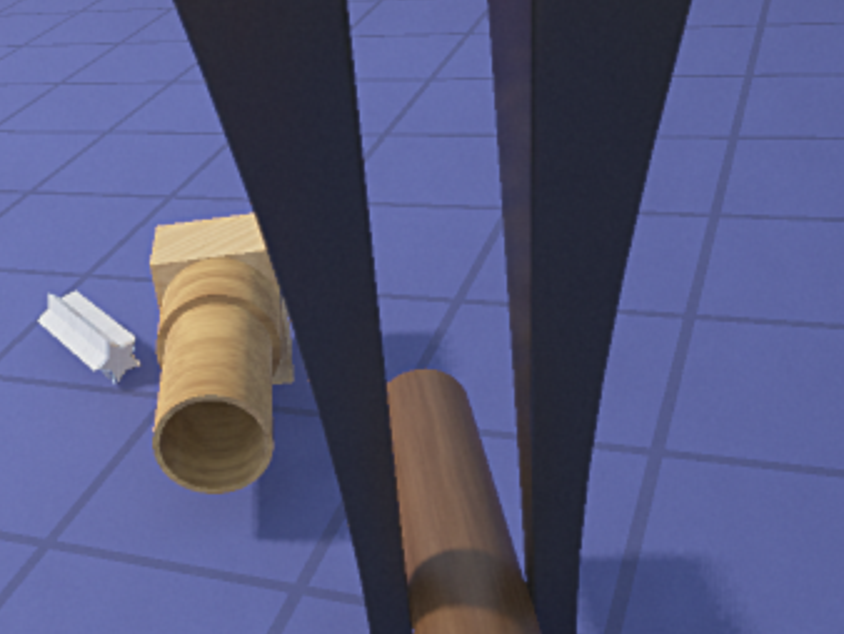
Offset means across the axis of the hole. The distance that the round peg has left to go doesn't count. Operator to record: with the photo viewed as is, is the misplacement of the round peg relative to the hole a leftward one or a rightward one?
Rightward

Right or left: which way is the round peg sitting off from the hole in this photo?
right

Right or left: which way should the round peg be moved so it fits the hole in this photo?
left

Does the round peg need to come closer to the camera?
No.
